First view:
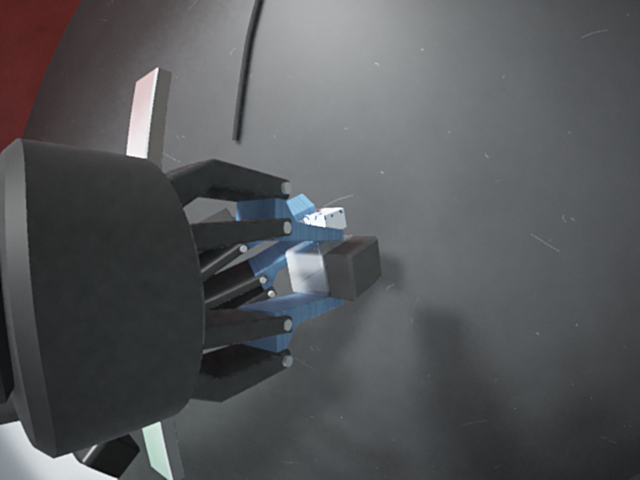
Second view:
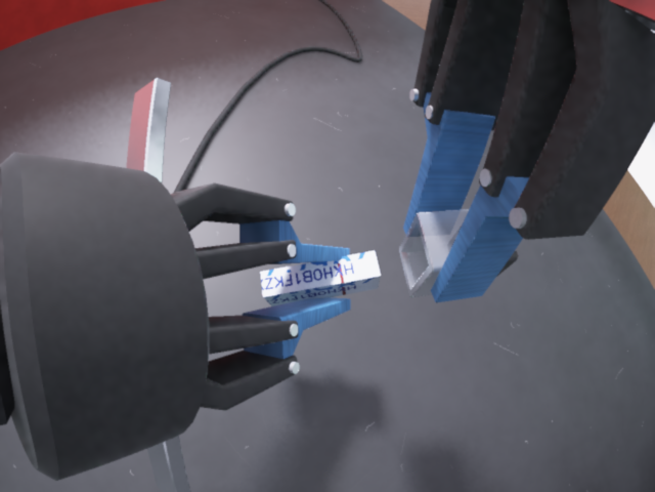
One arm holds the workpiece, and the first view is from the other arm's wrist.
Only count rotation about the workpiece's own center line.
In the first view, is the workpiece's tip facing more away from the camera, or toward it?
toward

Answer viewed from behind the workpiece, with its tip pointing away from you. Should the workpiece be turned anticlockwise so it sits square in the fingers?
no

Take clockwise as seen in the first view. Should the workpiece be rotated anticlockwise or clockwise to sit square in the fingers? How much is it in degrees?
anticlockwise, 24°

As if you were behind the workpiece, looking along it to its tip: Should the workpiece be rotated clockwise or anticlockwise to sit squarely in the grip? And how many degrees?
clockwise, 24°
